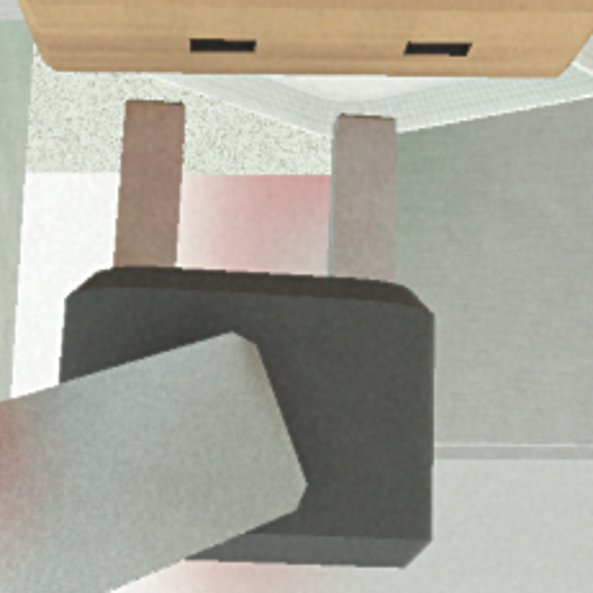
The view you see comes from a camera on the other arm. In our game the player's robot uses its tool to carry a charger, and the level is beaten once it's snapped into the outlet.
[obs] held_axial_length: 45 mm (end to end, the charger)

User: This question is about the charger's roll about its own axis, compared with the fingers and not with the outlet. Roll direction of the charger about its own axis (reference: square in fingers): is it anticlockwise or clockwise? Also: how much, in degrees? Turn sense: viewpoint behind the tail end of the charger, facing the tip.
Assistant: Clockwise, 4.2°

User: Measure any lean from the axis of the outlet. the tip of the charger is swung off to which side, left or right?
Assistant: right

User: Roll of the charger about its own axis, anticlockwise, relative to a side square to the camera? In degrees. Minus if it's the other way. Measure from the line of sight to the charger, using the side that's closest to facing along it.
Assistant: -4.3

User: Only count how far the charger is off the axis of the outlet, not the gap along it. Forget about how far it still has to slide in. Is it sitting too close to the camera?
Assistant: No

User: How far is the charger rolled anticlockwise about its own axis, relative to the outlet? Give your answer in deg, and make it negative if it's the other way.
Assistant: -4.2

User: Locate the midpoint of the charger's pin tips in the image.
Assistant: (260, 111)

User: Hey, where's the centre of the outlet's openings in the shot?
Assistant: (330, 47)

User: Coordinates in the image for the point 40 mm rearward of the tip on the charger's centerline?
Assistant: (241, 506)

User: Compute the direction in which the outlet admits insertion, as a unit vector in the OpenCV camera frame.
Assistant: [0.00, -0.96, 0.28]

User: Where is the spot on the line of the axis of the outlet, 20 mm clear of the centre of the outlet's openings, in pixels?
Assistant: (331, 240)

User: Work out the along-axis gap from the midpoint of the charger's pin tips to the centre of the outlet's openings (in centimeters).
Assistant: 0.51 cm

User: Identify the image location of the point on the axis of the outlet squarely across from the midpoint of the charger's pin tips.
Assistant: (331, 95)

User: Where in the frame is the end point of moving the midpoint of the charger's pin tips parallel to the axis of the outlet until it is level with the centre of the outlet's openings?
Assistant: (261, 65)
